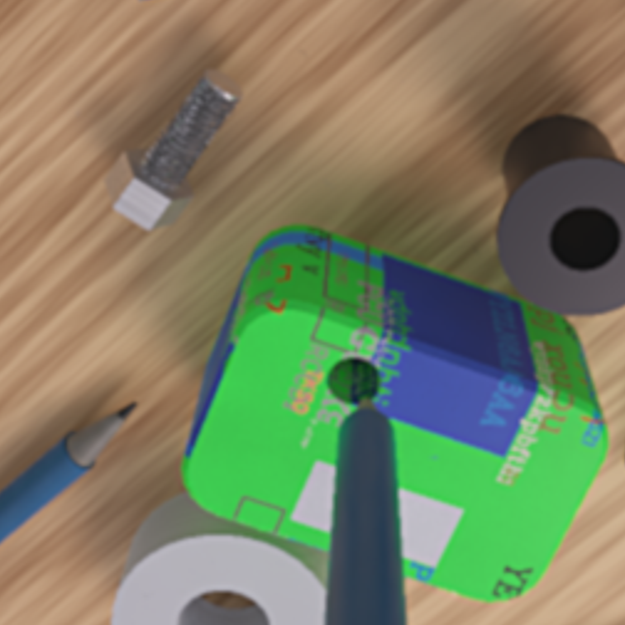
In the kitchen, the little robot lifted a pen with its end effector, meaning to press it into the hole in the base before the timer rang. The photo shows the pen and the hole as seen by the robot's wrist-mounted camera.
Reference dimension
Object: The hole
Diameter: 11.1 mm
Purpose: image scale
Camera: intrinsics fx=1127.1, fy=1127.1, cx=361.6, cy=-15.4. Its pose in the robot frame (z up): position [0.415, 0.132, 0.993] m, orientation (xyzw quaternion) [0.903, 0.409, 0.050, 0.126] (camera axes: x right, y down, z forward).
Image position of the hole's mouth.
(354, 381)

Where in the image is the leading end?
(366, 397)

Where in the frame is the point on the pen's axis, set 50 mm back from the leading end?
(366, 524)

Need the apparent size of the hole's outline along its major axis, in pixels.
55 px

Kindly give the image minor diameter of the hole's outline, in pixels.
48 px

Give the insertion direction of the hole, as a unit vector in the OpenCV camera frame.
[0.01, -0.27, 0.96]

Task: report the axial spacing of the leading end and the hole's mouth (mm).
21 mm

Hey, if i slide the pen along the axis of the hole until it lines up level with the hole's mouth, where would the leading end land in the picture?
(367, 333)

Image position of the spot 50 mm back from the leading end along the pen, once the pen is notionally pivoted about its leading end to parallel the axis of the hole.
(363, 622)

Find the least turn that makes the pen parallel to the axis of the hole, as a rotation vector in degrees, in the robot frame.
[11, 12, 0]

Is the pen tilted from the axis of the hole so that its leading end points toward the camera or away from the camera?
Away

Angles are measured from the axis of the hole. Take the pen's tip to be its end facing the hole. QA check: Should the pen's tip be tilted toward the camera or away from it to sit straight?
The tip should be tilted 16.8° toward the camera.

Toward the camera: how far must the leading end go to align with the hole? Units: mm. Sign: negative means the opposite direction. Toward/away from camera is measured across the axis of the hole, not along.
-11

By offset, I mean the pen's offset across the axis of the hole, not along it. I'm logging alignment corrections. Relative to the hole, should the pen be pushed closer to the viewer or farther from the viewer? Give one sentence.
It should be pushed farther from the viewer.

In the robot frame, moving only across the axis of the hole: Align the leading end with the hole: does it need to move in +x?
Yes

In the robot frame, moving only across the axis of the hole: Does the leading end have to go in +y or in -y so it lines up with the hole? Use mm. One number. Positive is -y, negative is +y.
+9

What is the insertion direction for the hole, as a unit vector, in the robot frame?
[0.00, 0.00, -1.00]

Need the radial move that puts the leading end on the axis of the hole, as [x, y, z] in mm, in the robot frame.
[6.4, -9.2, 0.0]

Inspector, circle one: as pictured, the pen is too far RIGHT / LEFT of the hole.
Right

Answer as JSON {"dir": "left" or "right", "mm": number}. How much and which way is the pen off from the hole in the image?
{"dir": "right", "mm": 2}
